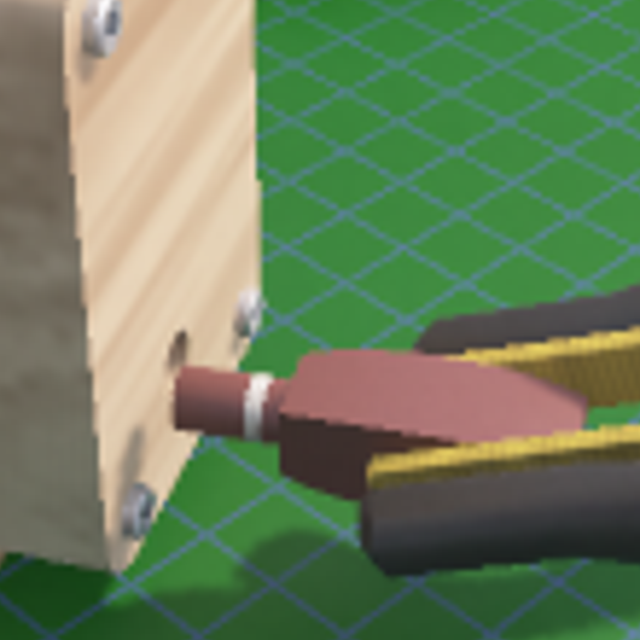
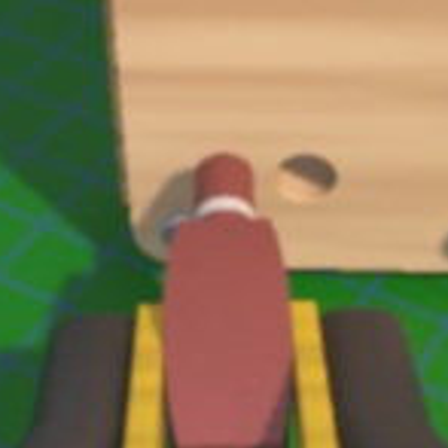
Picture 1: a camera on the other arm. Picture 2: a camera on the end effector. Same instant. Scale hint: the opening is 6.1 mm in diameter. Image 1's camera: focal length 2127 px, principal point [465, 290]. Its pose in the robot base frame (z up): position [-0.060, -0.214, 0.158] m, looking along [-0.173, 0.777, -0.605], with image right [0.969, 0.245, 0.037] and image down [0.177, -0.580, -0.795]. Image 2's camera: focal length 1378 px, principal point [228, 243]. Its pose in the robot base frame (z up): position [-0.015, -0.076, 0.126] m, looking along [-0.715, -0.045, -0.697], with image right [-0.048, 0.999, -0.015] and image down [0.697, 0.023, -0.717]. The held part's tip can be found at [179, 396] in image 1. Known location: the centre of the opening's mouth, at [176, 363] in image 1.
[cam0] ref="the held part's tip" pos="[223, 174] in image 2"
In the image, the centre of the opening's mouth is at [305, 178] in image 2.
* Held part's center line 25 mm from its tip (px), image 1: [464, 440]
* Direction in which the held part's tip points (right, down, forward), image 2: [-0.02, -0.70, 0.71]
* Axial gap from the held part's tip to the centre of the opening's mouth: 3 mm
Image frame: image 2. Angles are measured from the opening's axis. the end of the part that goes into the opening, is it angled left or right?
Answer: left
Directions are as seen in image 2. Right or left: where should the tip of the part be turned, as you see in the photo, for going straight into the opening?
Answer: right
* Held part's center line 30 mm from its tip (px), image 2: [229, 422]
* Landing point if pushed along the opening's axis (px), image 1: [142, 389]
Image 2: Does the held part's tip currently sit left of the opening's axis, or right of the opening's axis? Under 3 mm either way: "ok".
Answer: Left
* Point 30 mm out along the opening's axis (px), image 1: [499, 426]
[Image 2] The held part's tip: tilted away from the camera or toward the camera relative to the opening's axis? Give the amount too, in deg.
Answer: 0 deg
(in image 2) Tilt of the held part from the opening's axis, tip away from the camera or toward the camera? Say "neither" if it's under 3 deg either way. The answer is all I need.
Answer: neither
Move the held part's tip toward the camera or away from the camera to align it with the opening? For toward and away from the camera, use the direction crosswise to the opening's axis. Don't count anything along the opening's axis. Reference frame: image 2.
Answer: Away
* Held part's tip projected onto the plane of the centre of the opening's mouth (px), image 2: [225, 151]
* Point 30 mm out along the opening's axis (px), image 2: [303, 416]
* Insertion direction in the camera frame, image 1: [-0.97, -0.18, 0.17]
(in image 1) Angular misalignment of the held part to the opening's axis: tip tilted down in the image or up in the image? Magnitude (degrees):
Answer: Down, 2 deg
